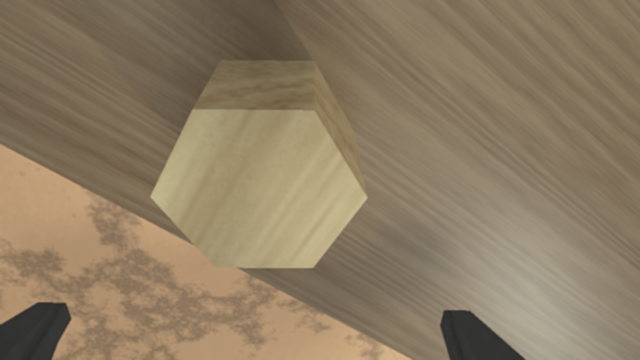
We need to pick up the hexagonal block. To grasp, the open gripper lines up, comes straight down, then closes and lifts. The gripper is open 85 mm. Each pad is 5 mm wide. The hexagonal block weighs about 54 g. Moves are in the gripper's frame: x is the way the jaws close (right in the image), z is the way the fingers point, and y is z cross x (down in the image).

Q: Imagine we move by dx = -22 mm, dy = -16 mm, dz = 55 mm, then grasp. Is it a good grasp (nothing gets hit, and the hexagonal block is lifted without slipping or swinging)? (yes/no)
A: no

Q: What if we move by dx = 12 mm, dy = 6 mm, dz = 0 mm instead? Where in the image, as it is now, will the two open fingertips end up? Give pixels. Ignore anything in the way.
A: [129, 328] and [488, 334]

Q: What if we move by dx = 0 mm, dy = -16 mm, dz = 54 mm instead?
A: [135, 138] and [409, 147]
